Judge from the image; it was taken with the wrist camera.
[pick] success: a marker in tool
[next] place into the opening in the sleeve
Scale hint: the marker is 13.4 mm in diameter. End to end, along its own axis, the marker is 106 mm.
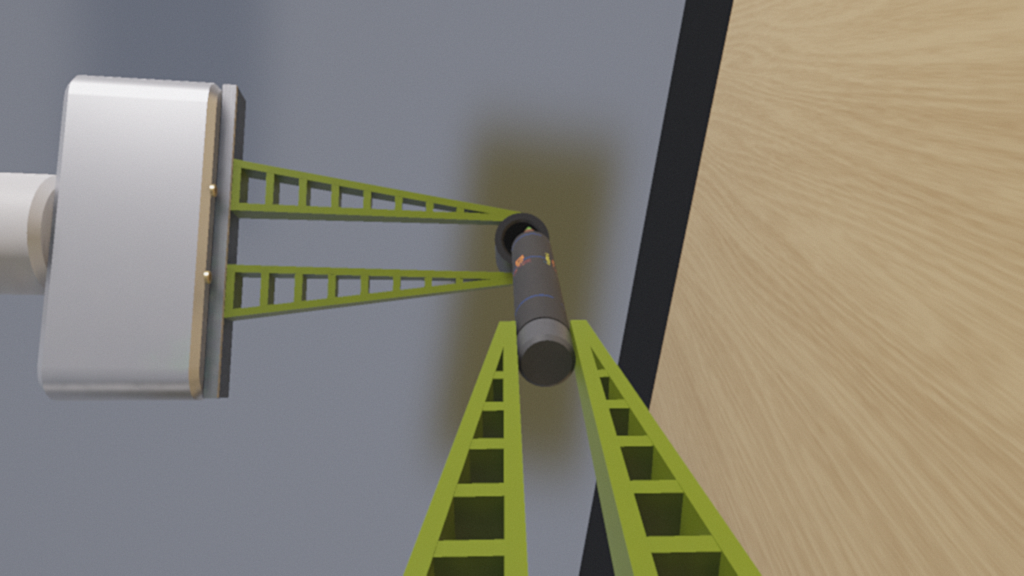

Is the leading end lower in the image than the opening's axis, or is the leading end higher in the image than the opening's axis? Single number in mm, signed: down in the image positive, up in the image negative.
0.7

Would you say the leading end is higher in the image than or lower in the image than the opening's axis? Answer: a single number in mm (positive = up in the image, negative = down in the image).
-0.7

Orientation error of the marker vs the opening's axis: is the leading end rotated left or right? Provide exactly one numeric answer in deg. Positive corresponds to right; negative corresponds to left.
0

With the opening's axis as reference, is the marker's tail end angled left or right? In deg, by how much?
0°

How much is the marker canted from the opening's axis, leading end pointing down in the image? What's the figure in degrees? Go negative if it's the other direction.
-29

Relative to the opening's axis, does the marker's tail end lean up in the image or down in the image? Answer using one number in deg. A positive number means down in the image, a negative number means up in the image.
29
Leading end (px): (528, 229)
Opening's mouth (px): (522, 239)
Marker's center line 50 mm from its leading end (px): (535, 276)
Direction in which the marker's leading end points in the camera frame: [-0.01, -0.36, 0.93]
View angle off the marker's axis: 16°

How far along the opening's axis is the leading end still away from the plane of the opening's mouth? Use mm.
Hard to tell when looking along the axis: about 6 to 34 mm. A look from the side would settle it.
